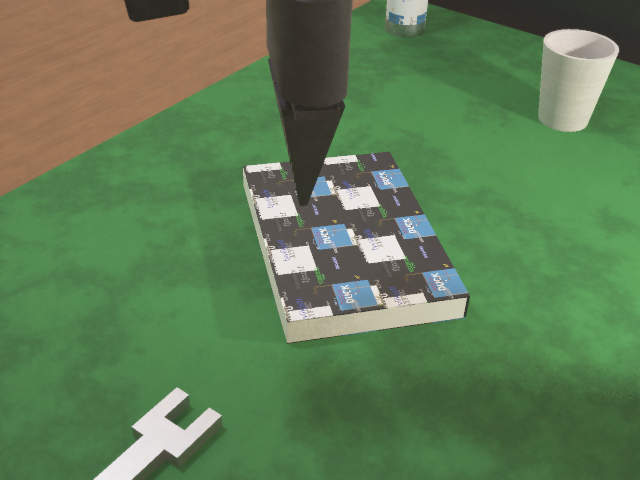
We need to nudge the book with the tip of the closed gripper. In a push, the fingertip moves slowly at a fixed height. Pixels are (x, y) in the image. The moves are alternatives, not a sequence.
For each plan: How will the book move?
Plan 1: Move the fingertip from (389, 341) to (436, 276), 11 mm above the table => It slides, and turns counterclockwise by about 20° (seen from above).
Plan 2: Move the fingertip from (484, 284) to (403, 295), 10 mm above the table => It slides, and turns clockwise by about 15° (seen from above).
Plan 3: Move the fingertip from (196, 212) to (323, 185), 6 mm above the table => It slides, and turns clockwise by about 30° (seen from above).
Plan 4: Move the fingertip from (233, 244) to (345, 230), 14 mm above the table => It slides along with almost no turn.
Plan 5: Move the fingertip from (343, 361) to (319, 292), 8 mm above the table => It slides, and turns clockwise by about 10° (seen from above).
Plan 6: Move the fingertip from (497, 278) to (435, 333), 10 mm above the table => It slides, and turns clockwise by about 15° (seen from above).
